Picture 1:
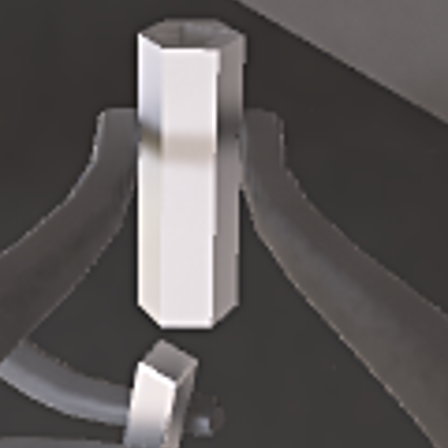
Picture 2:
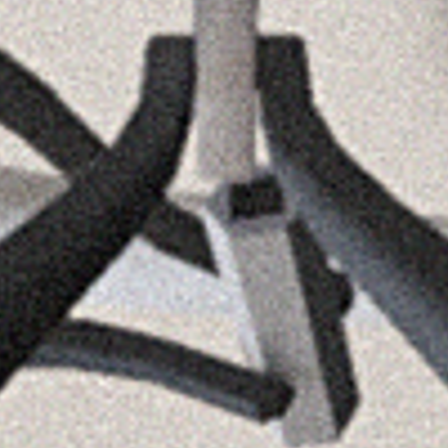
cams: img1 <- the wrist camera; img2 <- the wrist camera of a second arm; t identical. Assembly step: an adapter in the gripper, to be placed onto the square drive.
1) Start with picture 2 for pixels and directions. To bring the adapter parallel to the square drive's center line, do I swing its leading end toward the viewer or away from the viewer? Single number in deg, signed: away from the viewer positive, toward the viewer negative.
-15.6
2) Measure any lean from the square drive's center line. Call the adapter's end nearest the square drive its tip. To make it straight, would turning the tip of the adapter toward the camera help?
Yes
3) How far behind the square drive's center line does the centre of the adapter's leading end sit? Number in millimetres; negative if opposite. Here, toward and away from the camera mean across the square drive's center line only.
-0.5
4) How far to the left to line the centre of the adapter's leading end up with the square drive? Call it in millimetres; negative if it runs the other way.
+3.6
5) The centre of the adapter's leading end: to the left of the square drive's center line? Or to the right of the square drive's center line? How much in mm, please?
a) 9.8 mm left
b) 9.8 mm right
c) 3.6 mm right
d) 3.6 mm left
c
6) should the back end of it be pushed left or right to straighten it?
left
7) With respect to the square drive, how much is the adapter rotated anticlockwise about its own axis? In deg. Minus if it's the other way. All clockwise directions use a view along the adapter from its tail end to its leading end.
-1.0
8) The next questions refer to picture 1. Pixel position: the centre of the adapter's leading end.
(186, 305)
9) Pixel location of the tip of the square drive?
(168, 361)
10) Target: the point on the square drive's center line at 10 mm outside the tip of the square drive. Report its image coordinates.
(179, 311)
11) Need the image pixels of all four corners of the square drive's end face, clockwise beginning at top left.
(162, 339), (195, 359), (174, 383), (141, 363)
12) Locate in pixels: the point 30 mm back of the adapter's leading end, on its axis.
(190, 99)
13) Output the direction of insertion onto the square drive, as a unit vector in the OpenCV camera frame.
[-0.13, 0.80, 0.59]
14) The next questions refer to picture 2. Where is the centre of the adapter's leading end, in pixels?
(256, 197)
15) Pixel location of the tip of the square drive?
(225, 158)
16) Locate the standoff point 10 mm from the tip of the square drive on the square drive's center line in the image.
(225, 202)
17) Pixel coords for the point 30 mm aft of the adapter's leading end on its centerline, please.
(299, 364)
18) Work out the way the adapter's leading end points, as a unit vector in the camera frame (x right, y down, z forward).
[-0.19, -0.81, -0.56]
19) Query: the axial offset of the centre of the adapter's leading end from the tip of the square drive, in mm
7.7 mm
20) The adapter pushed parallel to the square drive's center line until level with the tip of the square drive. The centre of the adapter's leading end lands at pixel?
(257, 163)
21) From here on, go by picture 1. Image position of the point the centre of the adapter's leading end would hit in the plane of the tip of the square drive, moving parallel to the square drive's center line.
(178, 343)
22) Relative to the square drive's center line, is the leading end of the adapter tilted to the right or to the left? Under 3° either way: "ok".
right
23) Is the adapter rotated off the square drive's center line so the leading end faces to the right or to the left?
right
